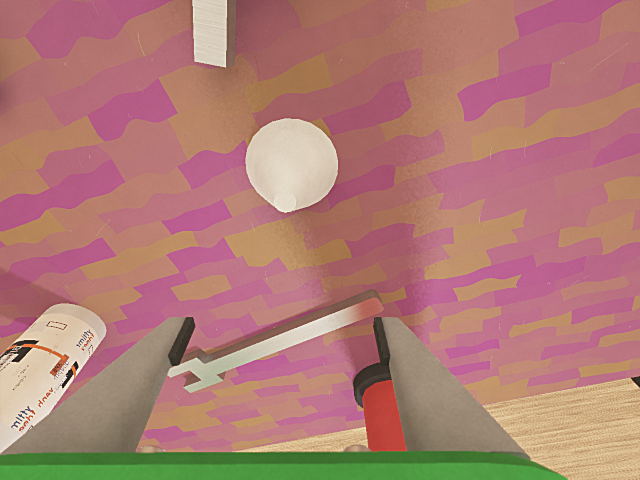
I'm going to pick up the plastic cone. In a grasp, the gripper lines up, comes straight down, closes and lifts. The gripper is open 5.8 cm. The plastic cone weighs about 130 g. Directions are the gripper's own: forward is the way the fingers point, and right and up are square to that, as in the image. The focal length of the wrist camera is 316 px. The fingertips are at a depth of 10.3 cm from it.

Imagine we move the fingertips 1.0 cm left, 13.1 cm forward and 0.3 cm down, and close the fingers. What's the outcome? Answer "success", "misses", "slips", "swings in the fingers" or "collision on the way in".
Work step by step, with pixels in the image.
Open fingertips: (243, 180) and (329, 181)
Their height above the table: 5.8 cm
Way in: clear.
The fingers overlap it by 1.2 cm from their tips.
They meet a corner or a slope.
That's too steep for friction to hold.
Answer: slips

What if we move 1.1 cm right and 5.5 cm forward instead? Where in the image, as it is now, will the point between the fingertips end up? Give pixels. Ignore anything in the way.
(318, 234)

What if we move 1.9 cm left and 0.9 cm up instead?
(221, 299)

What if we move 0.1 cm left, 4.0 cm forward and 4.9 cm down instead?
(293, 329)

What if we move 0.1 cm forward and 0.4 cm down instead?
(285, 328)
